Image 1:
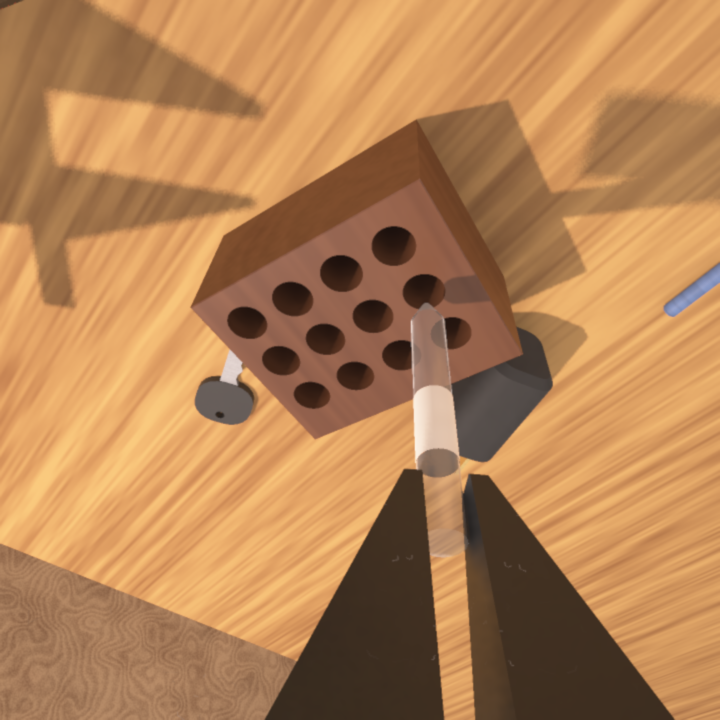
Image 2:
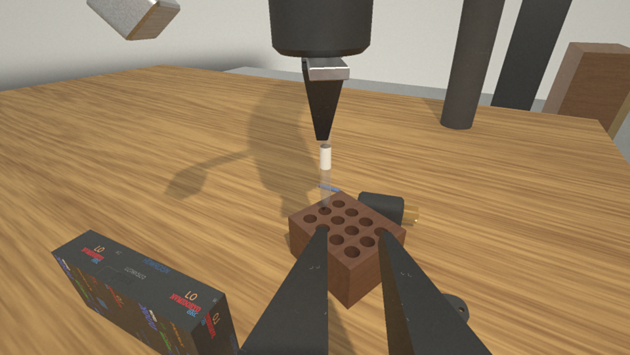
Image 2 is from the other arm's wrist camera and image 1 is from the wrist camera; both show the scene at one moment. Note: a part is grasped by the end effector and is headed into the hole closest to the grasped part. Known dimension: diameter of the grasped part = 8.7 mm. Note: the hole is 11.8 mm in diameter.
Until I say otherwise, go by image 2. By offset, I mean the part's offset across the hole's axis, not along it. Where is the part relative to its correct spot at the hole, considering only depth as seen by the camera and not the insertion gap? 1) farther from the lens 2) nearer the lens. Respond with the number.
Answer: 1
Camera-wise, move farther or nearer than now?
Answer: Nearer
